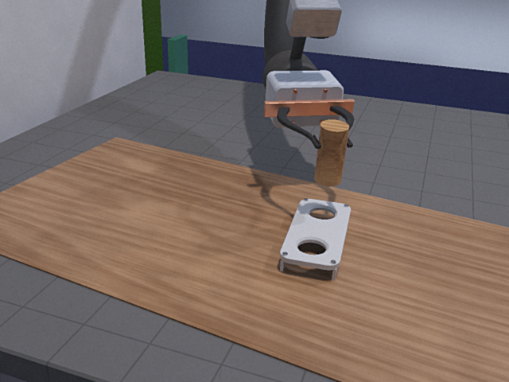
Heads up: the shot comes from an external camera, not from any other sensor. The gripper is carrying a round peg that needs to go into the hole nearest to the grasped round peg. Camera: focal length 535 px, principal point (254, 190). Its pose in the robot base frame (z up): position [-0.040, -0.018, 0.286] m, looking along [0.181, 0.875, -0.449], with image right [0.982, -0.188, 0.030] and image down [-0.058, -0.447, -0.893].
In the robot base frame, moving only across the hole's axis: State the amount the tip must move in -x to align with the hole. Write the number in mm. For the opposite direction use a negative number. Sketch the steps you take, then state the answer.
Move right ≈ -2.2 mm, along [0.94, -0.34, 0.00]
Move away from the camera ≈ 1.7 mm, along [0.34, 0.94, 0.00]
x: -2.2 × 0.94 + 1.7 × 0.34 = -1.5 mm
Answer: 1.5
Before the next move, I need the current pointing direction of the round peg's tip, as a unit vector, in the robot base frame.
[0.00, 0.08, -1.00]
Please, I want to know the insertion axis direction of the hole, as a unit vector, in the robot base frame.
[0.00, 0.00, -1.00]
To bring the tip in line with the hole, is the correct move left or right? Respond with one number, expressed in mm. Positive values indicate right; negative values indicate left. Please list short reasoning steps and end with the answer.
Tip at (327, 179), hole at (322, 212)
Gap along the axis ≈ 38.6 mm
Pushed straight in, it lands at (324, 213)
Its miss has a component of 2.1 px right
Scale that way ≈ 0.97 px/mm
Offset = 2.1 / 0.97 = 2.2 mm
Answer: -2.2
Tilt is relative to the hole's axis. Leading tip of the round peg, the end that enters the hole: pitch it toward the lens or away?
Toward the lens
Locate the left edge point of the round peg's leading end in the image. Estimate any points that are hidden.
(314, 178)
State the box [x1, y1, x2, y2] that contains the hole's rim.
[309, 205, 335, 218]
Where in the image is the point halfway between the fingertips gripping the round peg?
(334, 146)
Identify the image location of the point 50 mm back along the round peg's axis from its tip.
(333, 134)
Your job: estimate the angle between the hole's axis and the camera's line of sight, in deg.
62°
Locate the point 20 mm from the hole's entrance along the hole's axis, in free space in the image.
(324, 195)
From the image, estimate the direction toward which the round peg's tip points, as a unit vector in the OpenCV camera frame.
[-0.04, 0.85, 0.52]
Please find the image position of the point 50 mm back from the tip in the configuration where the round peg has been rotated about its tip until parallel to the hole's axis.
(332, 132)
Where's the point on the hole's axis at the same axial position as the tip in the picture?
(325, 178)
